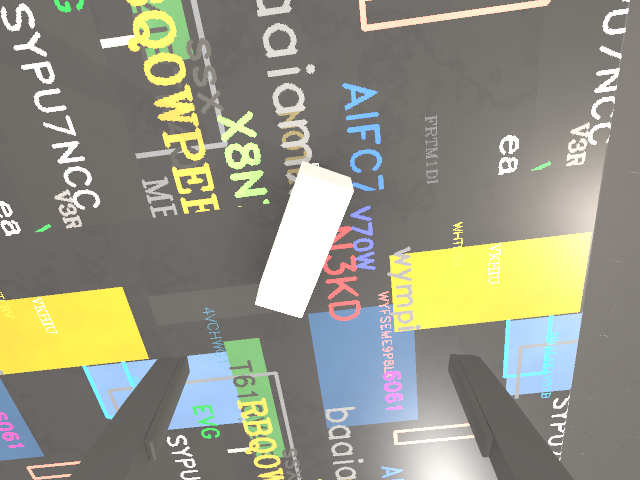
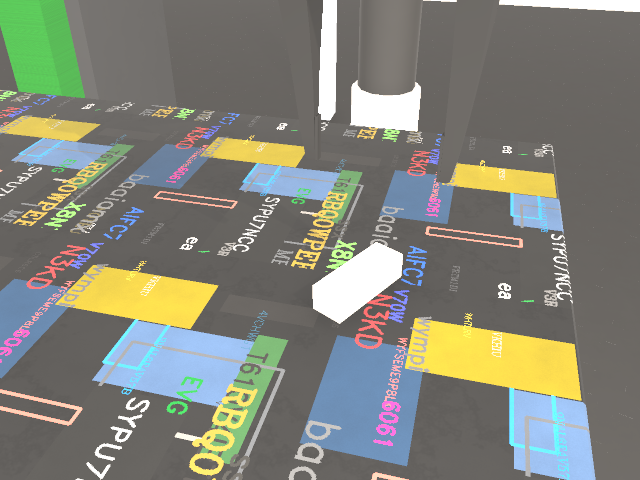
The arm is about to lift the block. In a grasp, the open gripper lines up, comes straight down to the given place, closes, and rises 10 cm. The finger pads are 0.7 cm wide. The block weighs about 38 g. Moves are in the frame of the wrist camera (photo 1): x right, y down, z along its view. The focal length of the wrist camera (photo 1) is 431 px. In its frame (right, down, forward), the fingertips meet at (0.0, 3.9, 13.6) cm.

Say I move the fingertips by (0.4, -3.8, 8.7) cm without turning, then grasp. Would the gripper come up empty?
No.
